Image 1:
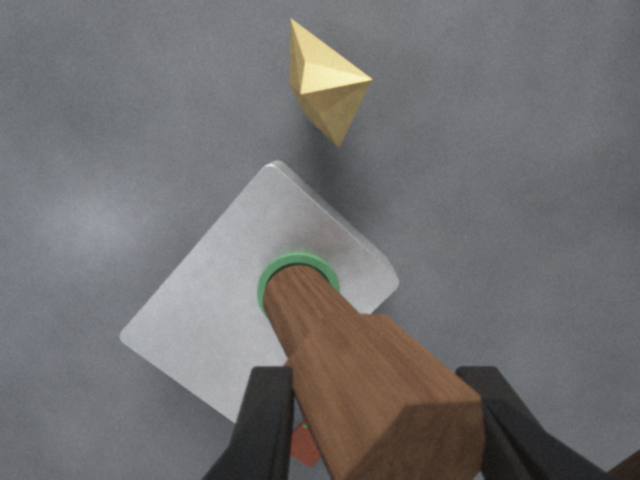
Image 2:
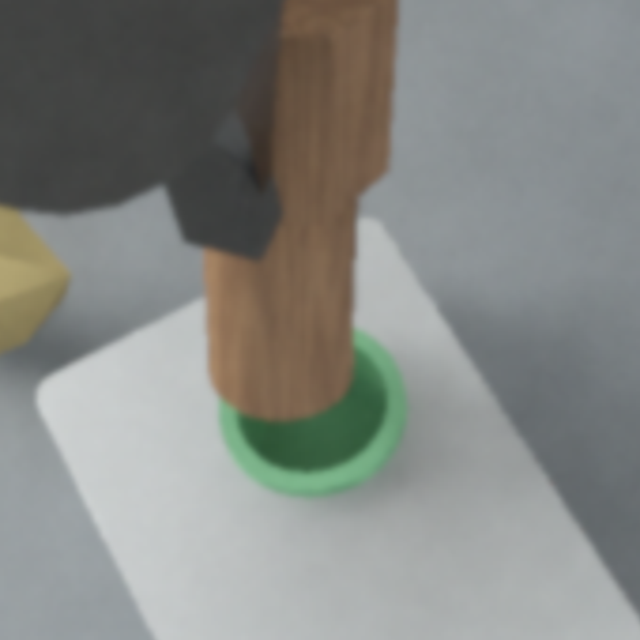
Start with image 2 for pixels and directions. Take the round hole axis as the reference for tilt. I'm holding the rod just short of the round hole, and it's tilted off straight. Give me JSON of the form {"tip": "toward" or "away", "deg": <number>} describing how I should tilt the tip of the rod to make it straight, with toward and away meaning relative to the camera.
{"tip": "away", "deg": 17}
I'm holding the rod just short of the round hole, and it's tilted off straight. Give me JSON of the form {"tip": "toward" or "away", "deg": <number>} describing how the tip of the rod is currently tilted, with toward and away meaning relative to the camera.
{"tip": "toward", "deg": 17}
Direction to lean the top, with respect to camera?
Toward the camera.
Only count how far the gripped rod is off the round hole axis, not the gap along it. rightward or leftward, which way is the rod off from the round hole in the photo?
leftward
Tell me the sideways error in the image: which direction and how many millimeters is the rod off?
Left, 3.2 mm
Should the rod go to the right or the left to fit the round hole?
It should go to the right.
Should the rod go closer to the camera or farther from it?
Closer
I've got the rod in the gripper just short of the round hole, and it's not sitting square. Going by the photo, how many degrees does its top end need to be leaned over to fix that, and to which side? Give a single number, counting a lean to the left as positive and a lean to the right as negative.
13°
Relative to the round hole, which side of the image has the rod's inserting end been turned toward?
Left
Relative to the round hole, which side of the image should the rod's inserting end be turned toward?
Right
